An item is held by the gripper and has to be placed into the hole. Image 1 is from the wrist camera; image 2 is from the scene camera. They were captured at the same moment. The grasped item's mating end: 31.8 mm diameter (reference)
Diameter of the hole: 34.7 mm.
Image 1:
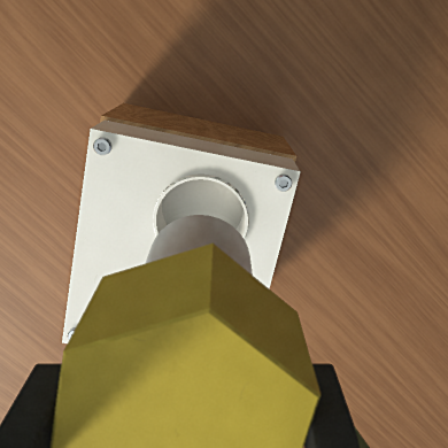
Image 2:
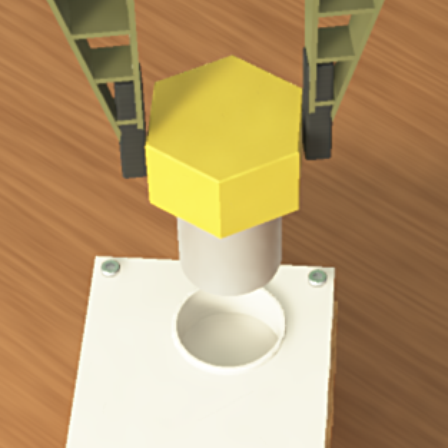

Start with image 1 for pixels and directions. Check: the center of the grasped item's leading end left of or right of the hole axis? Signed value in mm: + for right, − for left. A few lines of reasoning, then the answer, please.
Tip at (200, 259), hole at (200, 222)
Gap along the axis ≈ 32.5 mm
Pushed straight in, it lands at (204, 221)
Its miss has a component of 3.0 px right
Scale that way ≈ 2.59 px/mm
Offset = 3.0 / 2.59 = 1.2 mm
So: 1.2
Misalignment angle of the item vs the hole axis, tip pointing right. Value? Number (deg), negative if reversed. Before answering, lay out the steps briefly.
Tip at (200, 259)
50 mm back along its center line: (188, 368)
If it were straight, that would be at (188, 368)
The difference has a component of 0.6 px left
At about 4.78 px/mm, that's 0.6 / 4.78 = 0.1 mm
Its tail end leans asin(0.1 / 50) = 0° that way
So: 0
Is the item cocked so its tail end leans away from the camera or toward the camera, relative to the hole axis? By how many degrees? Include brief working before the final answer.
If it were straight, the item would be seen about 27° from end-on
It's seen about 27° from end-on
Its tail end leans 27 - 27 = 0°
So: 0°
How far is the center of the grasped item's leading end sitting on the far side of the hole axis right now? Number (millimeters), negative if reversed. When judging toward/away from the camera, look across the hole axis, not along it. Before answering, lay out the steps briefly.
Image 1: tip at (200, 259), hole at (200, 222)
Image 2: tip at (230, 260), hole at (229, 323)
Let g be the gap along the axis, d the offset away from image 1's camera, and s the offset to the right in image 1
s ≈ 1.2 mm
In image 1 it looks 11.7 mm out along the axis: 0.38 g + 0.93 d - 0.01 s = 11.7
In image 2 it looks 19.9 mm out along the axis: 0.6 g - 0.8 d - 0.01 s = 19.9
Solving: g = 32.4 mm, d = -0.6 mm
So: -0.6
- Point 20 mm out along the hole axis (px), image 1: (198, 244)
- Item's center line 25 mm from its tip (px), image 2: (228, 209)
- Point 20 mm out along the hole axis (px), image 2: (227, 286)
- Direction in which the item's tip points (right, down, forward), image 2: [-0.03, 0.64, 0.77]
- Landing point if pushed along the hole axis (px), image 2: (232, 322)
